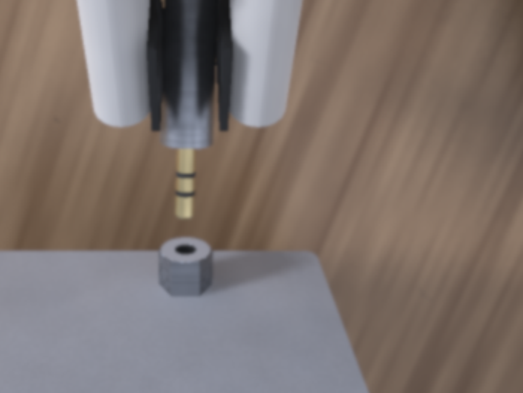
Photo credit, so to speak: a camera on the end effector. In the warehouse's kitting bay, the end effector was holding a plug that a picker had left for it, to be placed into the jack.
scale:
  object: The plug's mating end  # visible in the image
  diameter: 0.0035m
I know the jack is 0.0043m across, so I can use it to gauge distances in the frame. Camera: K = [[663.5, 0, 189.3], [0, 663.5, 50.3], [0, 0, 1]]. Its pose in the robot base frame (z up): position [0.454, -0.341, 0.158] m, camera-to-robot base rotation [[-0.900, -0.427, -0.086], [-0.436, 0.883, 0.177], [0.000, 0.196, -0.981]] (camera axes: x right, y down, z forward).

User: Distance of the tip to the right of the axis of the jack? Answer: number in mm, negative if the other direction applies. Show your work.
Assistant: Tip at (184, 216), jack at (185, 249)
Gap along the axis ≈ 8.3 mm
Pushed straight in, it lands at (184, 258)
Its miss has a component of 1.1 px to the left
Scale that way ≈ 5.29 px/mm
Offset = 1.1 / 5.29 = 0.2 mm
Final answer: -0.2
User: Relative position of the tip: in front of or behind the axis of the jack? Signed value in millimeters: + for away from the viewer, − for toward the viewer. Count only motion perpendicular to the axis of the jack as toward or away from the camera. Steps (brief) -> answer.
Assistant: Tip at (184, 216), jack at (185, 249)
Gap along the axis ≈ 8.3 mm
Pushed straight in, it lands at (184, 258)
Its miss has a component of 8.4 px toward the viewer
Scale that way ≈ 2.63 px/mm
Offset = 8.4 / 2.63 = 3.2 mm
Final answer: -3.2
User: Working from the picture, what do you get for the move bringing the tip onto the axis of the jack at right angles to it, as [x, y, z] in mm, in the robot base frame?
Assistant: [-0.2, -0.1, -3.2]
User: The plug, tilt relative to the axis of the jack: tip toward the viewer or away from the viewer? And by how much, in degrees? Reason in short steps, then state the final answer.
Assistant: Tip at (184, 216)
30 mm back along its center line: (189, 54)
If it were straight, that would be at (184, 57)
The difference has a component of 3.2 px away from the viewer
At about 1.15 px/mm, that's 3.2 / 1.15 = 2.8 mm
Its back end leans asin(2.8 / 30) = 5° that way, so its tip points toward the viewer
Final answer: Toward, 5°
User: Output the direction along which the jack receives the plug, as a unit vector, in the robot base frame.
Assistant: [-0.44, 0.90, 0.00]
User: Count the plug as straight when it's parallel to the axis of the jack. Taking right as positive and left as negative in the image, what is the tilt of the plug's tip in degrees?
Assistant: -2°
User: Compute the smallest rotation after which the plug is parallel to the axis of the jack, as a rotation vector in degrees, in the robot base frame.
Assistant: [-5, -2, 2]
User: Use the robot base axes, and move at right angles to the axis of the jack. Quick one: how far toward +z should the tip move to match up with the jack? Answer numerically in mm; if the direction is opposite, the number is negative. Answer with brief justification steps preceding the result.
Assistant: Move to the right ≈ 0.2 mm, along [-0.90, -0.44, -0.01]
Move away from the viewer ≈ 3.2 mm, along [0.01, 0.00, -1.00]
z: 0.2 × -0.01 + 3.2 × -1.0 = -3.2 mm
Final answer: -3.2
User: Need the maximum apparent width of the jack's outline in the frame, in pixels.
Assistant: 22 px
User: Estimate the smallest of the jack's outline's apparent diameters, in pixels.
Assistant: 11 px
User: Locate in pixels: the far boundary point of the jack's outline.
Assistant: (185, 244)
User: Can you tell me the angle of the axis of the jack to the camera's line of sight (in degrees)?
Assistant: 62°
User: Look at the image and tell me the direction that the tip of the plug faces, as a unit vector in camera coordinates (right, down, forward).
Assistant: [-0.03, 0.99, 0.10]
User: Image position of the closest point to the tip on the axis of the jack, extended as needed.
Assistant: (185, 209)
